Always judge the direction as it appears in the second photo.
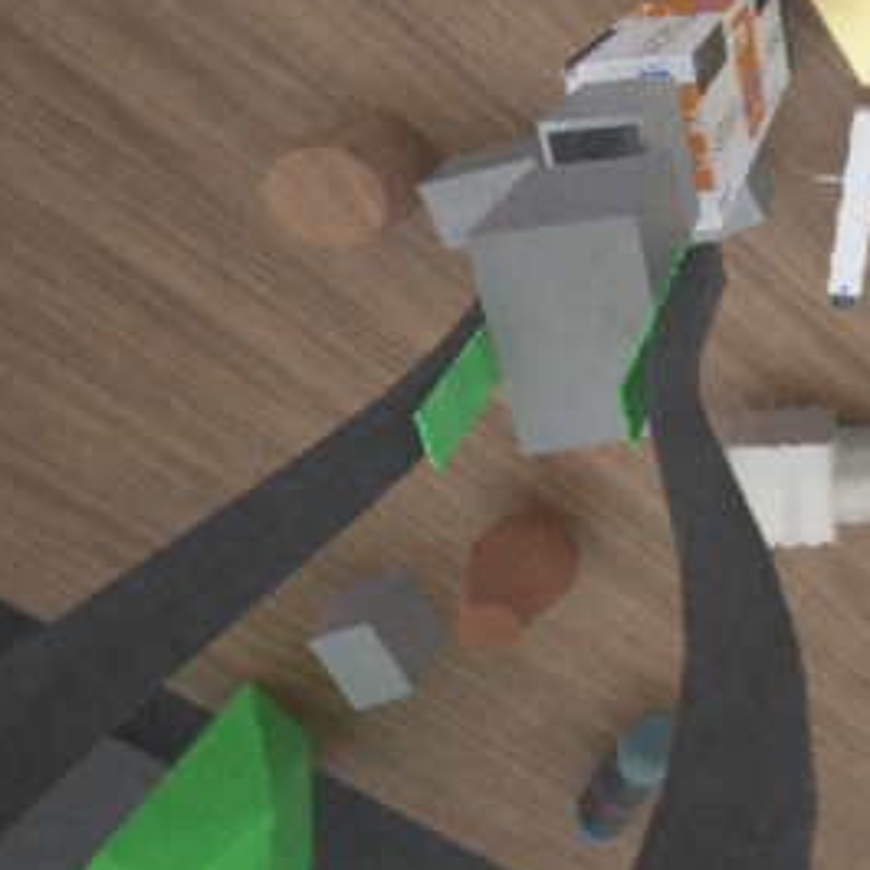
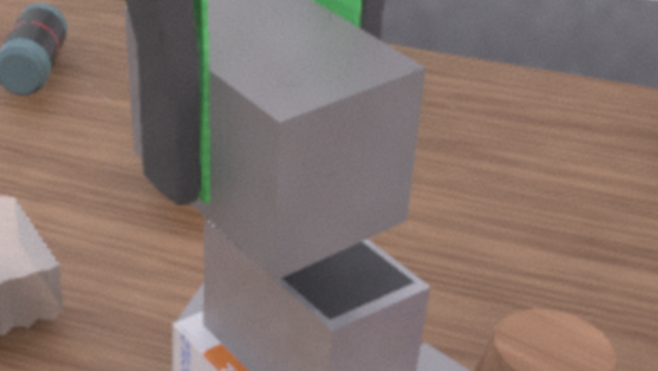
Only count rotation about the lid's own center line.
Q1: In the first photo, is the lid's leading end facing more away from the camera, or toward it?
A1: Away
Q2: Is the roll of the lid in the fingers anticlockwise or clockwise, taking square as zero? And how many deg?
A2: 0.0°
